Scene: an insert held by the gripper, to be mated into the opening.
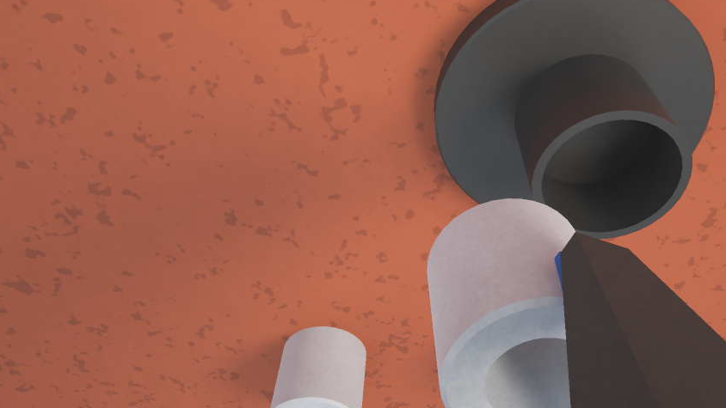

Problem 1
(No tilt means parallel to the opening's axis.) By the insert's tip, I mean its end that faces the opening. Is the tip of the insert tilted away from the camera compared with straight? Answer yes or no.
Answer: yes
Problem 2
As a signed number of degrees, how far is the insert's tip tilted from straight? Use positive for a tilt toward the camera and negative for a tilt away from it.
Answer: -7.3°
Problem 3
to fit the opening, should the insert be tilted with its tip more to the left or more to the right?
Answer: right
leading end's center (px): (504, 266)
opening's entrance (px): (611, 179)
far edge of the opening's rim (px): (623, 228)
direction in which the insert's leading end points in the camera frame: [-0.08, -0.43, 0.90]
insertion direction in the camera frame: [-0.03, -0.57, 0.82]
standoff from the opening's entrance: 19.4 mm
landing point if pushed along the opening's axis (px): (493, 201)
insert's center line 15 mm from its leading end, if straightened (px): (516, 332)
